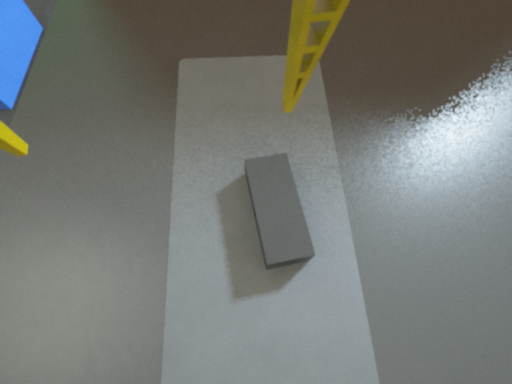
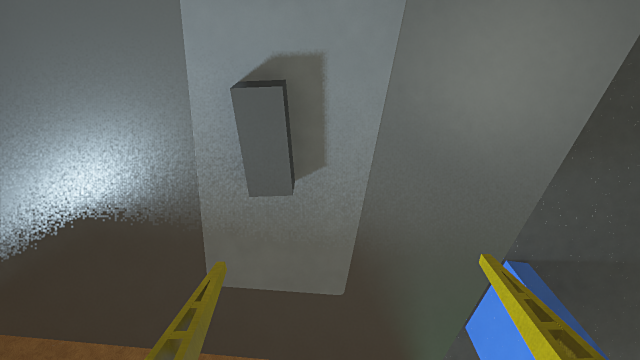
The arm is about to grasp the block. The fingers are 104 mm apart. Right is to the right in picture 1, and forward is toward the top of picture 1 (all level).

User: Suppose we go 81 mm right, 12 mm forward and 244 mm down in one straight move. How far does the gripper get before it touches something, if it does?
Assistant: About 247 mm
